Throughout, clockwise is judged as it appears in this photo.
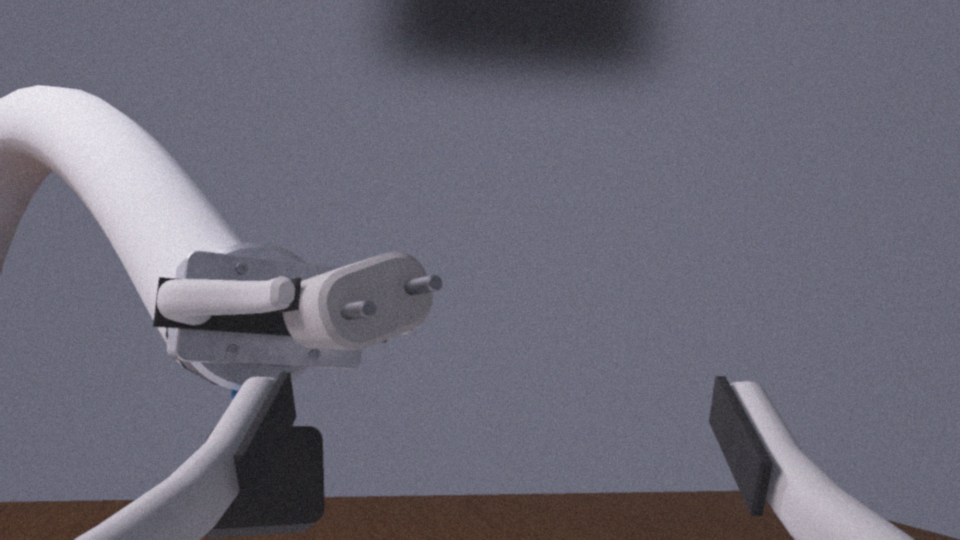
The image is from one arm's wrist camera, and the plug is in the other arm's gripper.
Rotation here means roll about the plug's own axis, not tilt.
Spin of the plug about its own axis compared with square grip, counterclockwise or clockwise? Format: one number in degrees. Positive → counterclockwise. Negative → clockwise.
25
